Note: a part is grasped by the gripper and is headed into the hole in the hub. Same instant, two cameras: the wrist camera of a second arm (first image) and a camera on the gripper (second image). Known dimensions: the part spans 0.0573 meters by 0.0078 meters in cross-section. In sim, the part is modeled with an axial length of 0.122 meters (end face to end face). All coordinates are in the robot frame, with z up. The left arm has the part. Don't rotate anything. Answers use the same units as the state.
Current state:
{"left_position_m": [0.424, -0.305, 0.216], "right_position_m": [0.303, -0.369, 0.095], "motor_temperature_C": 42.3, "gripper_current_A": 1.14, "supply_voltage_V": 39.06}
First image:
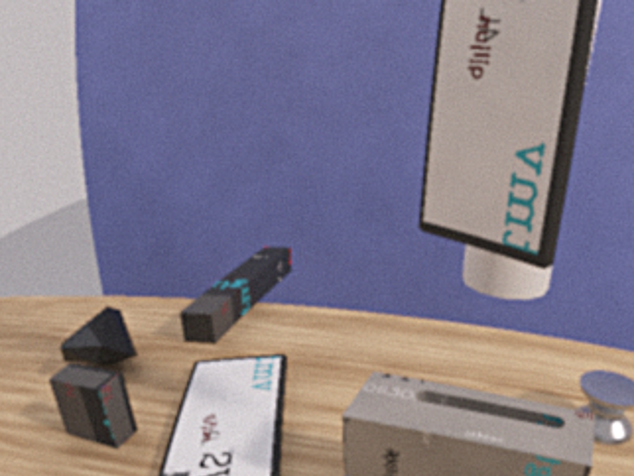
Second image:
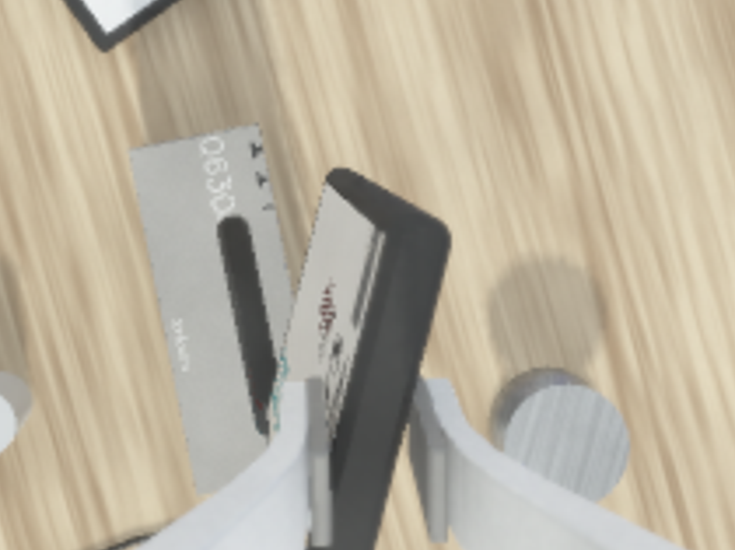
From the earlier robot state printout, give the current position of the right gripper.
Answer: [0.303, -0.369, 0.095]

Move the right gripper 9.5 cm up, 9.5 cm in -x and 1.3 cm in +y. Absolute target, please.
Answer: [0.208, -0.356, 0.190]
